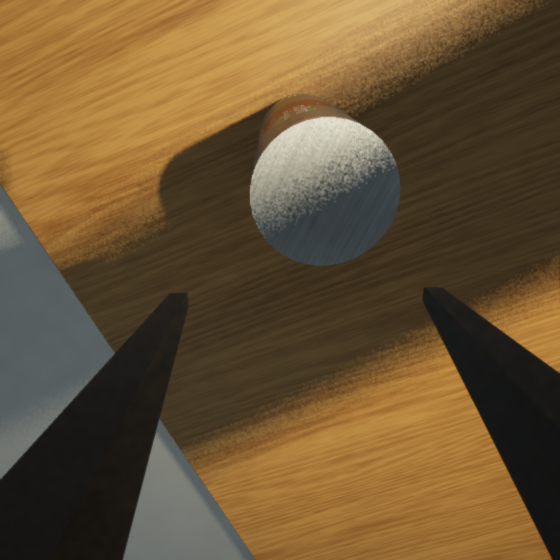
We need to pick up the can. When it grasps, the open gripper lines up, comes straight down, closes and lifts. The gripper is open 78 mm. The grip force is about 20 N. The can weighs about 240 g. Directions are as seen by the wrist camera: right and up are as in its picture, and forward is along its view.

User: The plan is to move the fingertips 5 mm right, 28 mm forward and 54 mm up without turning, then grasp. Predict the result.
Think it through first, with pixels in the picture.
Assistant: Open fingertips: [216, 159] and [414, 155]
Their height above the table: 109 mm
Way in: clear.
The fingers overlap it by 25 mm from their tips.
Width at the pads: 51 mm
Once gripped, the pads press on it about 10° from head-on.
Weight: about 240 g
Center of mass: [310, 160], 9 mm horizontally from the middle of where it's gripped
The pads can hold that.
Answer: It's held firmly, and lifts cleanly.

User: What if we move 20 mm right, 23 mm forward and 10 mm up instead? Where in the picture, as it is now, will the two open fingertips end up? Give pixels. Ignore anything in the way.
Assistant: [251, 270] and [455, 266]

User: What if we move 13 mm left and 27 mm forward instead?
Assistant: [167, 295] and [366, 291]

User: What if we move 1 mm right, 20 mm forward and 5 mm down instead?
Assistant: [200, 309] and [408, 304]

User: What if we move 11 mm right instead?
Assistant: [220, 298] and [455, 293]

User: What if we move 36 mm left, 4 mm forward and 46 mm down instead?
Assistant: [85, 434] and [314, 428]

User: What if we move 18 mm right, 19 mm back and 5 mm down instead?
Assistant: [236, 318] and [504, 312]

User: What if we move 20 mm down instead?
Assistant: [187, 358] and [423, 352]
